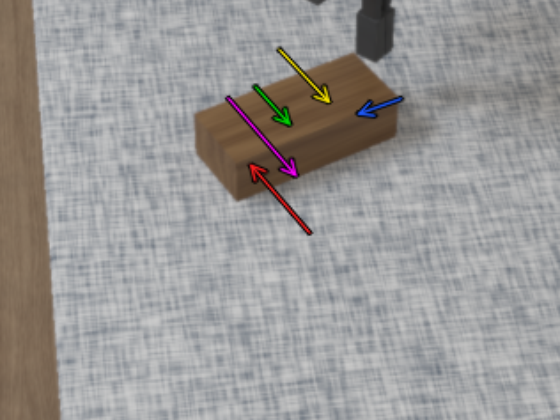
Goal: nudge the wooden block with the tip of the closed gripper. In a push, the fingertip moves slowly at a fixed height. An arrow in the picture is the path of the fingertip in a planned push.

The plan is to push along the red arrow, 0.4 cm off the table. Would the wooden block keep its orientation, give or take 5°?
No
